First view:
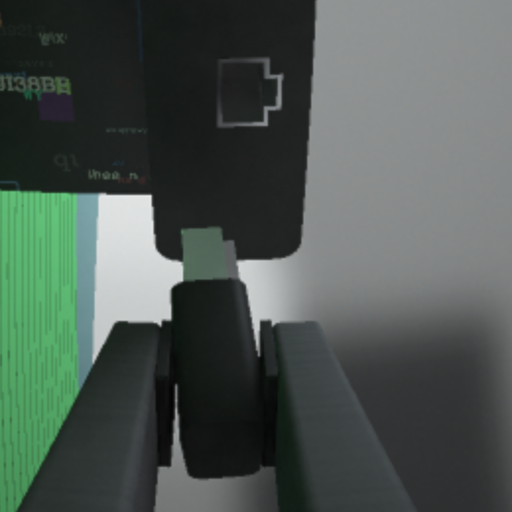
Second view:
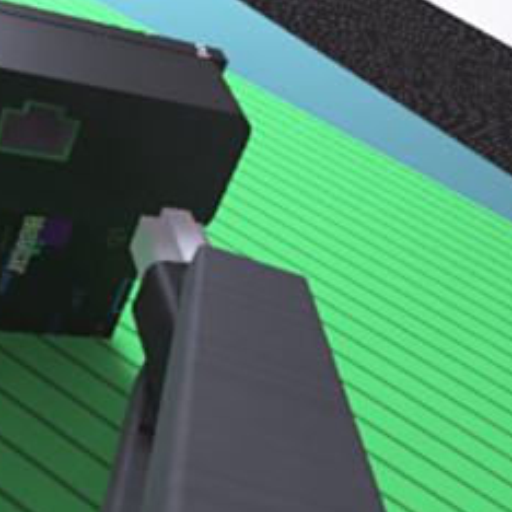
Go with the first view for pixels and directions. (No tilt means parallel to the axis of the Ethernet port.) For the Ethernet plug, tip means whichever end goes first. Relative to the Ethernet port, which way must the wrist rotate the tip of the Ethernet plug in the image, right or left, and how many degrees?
Right, 4 degrees
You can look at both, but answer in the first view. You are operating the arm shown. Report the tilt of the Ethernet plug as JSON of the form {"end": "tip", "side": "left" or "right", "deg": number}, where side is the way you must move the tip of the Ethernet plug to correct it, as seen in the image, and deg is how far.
{"end": "tip", "side": "right", "deg": 4}
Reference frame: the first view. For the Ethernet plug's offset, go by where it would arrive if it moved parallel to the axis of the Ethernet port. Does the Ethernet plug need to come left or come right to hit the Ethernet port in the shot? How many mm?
Right, 8.4 mm
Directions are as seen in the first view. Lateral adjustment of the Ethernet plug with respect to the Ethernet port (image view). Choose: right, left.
Right
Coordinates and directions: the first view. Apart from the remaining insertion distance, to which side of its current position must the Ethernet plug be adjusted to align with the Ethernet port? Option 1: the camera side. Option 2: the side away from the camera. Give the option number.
1
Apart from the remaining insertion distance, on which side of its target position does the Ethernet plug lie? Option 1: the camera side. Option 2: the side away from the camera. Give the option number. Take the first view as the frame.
2
